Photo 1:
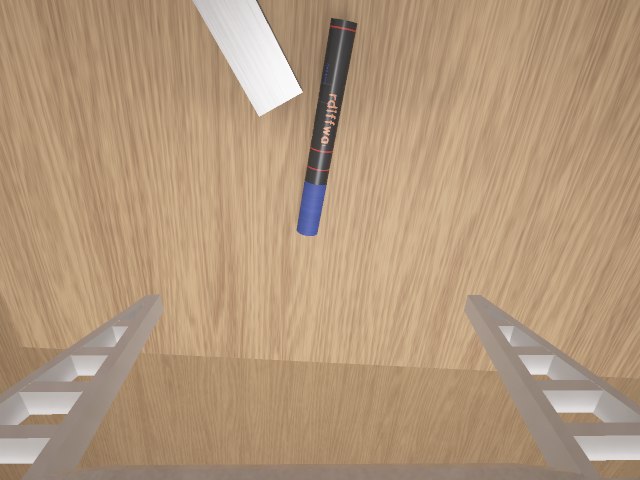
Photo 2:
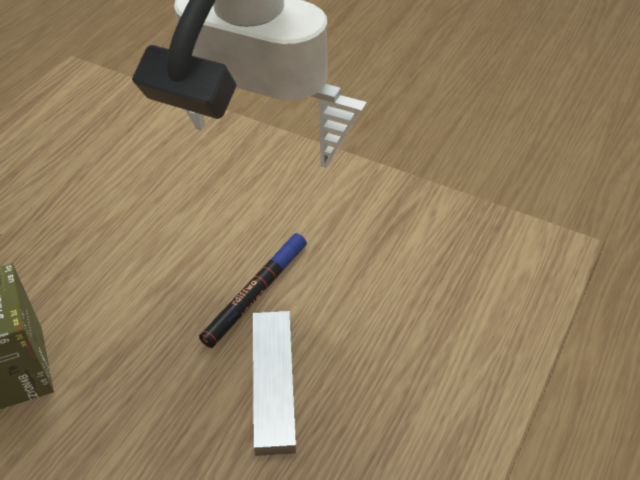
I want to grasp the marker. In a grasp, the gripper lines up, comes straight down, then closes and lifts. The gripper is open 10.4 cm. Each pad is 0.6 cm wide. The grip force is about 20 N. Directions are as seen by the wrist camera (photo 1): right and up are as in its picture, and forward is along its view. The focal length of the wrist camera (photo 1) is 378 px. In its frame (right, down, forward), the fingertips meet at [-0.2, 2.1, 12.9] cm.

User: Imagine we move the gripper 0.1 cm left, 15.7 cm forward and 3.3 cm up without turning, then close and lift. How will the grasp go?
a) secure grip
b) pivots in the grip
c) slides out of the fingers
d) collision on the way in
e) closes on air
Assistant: a

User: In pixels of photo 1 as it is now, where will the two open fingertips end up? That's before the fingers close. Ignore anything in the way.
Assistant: [247, 224] and [384, 225]

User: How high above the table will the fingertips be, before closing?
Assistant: 0.6 cm

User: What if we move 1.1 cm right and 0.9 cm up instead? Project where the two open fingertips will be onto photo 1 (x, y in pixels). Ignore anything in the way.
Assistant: [193, 275] and [497, 275]

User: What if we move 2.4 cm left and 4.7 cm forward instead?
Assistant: [151, 284] and [375, 285]

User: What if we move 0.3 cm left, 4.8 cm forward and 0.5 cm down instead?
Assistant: [198, 296] and [420, 297]
